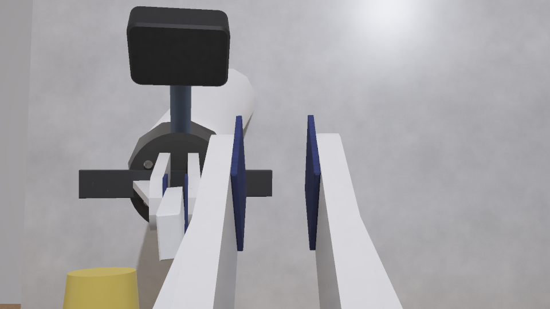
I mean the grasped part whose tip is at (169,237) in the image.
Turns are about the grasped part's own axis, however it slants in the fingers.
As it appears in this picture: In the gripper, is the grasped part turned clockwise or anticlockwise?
Anticlockwise

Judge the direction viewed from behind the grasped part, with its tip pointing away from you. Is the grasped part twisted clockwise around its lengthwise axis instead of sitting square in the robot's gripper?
Yes

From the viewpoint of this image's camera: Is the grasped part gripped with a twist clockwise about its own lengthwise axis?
No
